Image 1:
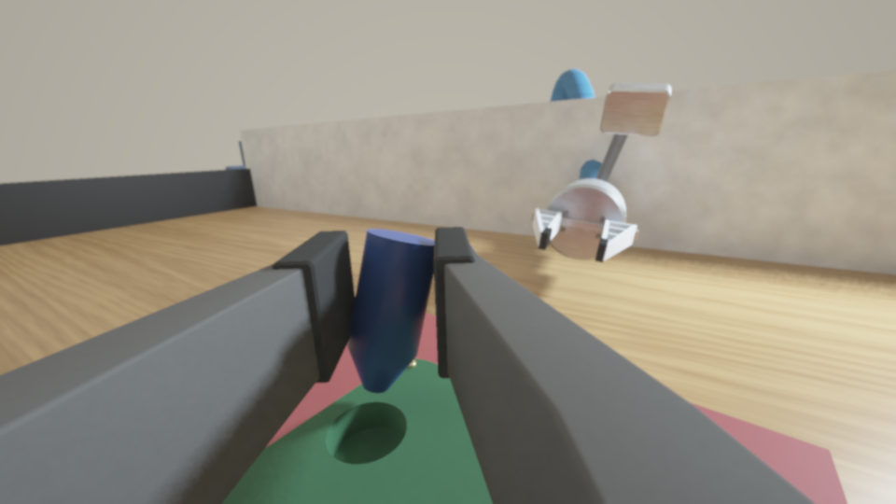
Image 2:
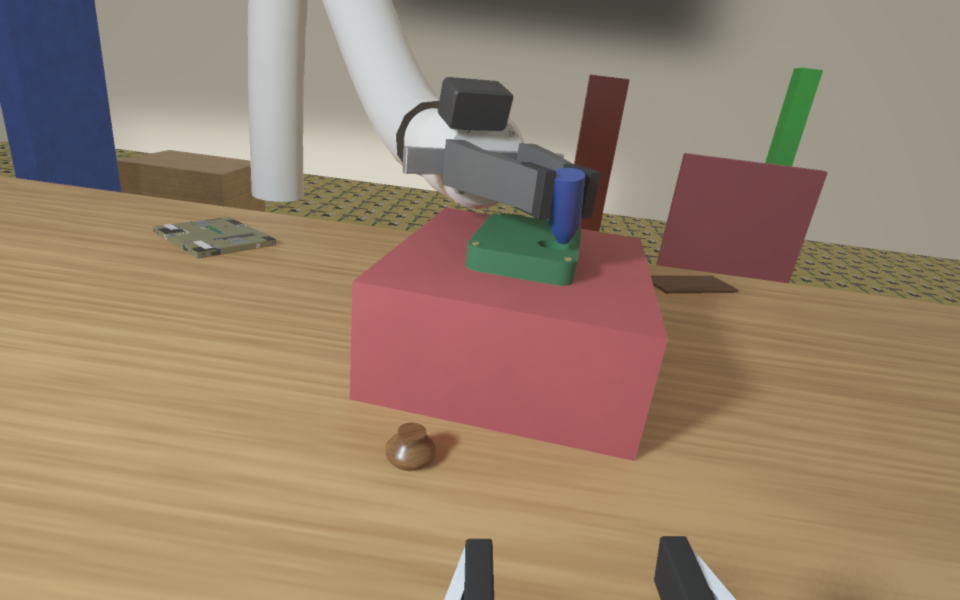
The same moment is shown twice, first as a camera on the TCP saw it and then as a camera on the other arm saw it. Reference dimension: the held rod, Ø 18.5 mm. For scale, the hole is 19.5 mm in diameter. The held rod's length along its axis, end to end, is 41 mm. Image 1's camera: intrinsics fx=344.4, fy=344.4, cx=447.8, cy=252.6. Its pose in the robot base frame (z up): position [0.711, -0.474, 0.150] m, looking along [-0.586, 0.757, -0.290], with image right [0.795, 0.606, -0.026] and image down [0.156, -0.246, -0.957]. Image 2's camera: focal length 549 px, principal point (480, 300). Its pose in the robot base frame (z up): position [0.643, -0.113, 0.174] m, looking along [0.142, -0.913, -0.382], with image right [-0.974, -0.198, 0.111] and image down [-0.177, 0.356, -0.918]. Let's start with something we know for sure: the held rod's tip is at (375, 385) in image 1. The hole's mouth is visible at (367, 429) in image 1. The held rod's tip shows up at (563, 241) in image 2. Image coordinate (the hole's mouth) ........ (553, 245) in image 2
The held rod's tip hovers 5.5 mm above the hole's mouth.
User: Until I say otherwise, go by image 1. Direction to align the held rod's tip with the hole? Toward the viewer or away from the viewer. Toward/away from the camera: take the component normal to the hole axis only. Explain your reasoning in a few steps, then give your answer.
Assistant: Image 1: tip at (375, 385), hole at (367, 429)
Image 2: tip at (563, 241), hole at (553, 245)
Let g be the gap along the axis, d the offset away from image 1's camera, and s the offset to the right in image 1
s ≈ 3.3 mm
In image 1 it looks 10.0 mm out along the axis: 0.74 g + 0.67 d - 0.02 s = 10.0
In image 2 it looks 3.0 mm out along the axis: 0.96 g - 0.17 d - 0.21 s = 3.0
Solving: g = 5.4 mm, d = 9.0 mm
=> Toward
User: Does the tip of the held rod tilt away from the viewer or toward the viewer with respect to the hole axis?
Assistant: Toward
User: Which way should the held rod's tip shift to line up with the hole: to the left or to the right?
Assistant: Left
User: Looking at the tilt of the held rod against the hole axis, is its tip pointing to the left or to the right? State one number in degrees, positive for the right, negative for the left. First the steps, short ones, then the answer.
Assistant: Tip at (375, 385)
30 mm back along its center line: (396, 278)
If it were straight, that would be at (365, 281)
The difference has a component of 31.7 px to the right
At about 4.09 px/mm, that's 31.7 / 4.09 = 7.8 mm
Its tail end leans asin(7.8 / 30) = 15° that way, so its tip points to the left
=> -15
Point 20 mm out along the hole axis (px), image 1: (359, 359)
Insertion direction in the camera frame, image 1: [0.03, 0.96, 0.29]
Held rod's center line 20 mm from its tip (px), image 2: (565, 209)
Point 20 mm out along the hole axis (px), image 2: (559, 212)
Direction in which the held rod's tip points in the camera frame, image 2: [0.03, 0.81, 0.59]
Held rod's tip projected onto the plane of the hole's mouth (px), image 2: (561, 250)
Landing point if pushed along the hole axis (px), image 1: (377, 402)
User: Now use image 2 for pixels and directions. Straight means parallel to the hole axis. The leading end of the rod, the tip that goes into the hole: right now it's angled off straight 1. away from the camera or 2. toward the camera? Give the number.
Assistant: 1
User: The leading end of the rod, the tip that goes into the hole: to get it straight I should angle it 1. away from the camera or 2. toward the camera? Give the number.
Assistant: 2
